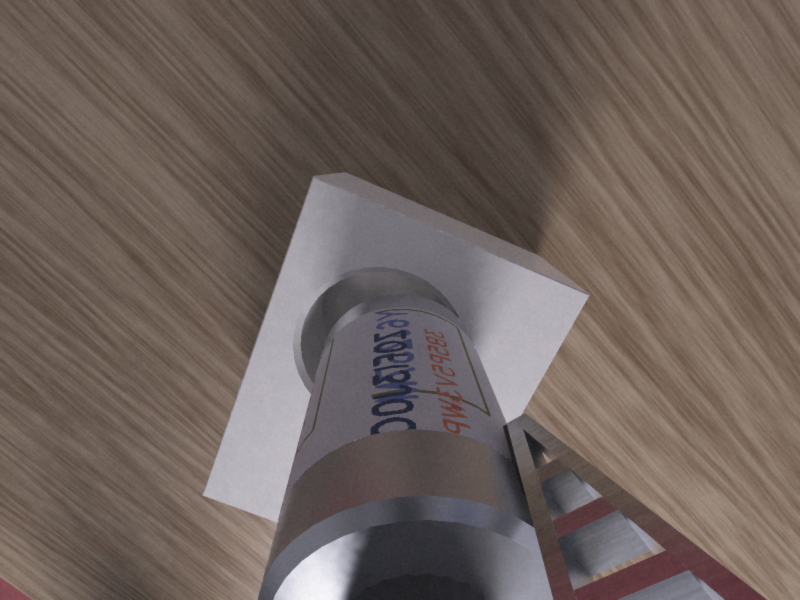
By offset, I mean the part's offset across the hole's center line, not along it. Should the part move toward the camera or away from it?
toward

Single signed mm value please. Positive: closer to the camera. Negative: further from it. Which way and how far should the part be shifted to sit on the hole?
1.6

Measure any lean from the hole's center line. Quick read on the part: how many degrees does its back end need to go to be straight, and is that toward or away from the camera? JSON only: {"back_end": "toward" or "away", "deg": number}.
{"back_end": "toward", "deg": 4}

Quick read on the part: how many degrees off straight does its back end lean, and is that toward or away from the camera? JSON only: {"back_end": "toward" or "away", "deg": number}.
{"back_end": "away", "deg": 4}

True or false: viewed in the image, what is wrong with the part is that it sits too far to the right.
True

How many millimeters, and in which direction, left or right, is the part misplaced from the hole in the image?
6.4 mm, right

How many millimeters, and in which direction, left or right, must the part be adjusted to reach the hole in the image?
6.4 mm, left

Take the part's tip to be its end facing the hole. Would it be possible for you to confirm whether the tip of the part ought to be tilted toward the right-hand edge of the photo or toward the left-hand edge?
It ought to be tilted toward the right-hand edge.

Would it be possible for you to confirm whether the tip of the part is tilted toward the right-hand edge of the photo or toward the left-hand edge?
It is tilted toward the left-hand edge.

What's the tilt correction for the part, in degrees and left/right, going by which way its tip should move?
5° right
